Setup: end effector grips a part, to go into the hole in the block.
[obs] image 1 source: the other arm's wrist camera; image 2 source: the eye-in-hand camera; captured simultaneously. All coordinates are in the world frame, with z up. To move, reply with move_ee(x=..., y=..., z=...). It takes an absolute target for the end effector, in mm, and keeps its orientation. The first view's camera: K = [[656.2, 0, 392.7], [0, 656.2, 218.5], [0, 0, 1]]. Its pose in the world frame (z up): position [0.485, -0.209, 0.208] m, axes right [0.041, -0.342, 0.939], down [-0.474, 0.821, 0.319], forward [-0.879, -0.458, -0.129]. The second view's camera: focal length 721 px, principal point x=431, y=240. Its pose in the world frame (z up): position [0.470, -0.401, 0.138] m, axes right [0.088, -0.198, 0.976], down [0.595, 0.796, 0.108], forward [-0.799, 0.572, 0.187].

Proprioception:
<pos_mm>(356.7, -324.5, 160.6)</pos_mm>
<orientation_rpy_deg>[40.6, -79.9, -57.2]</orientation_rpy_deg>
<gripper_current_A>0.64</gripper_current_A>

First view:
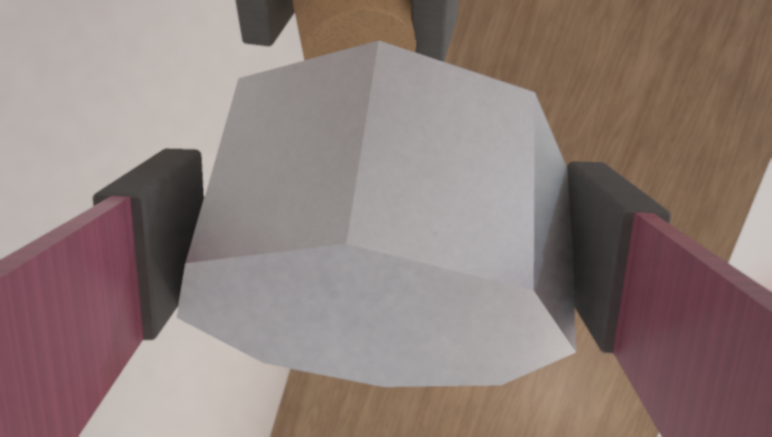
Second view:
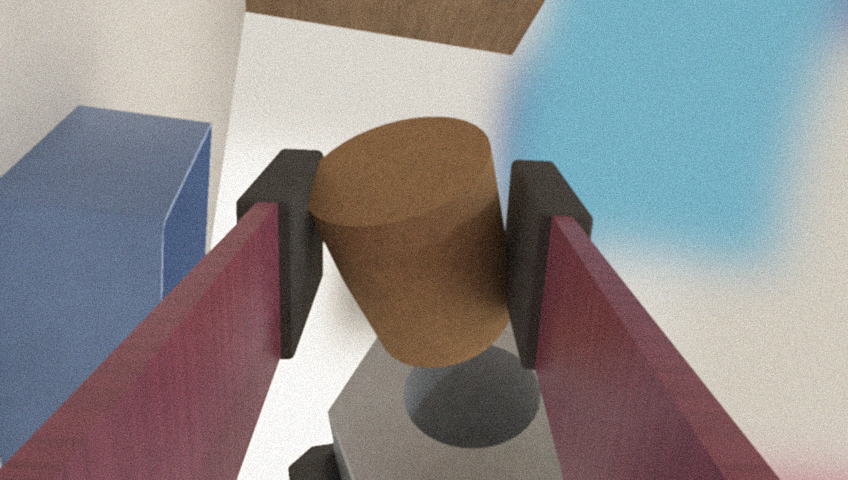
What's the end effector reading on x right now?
356.7 mm
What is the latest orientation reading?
[40.6, -79.9, -57.2]
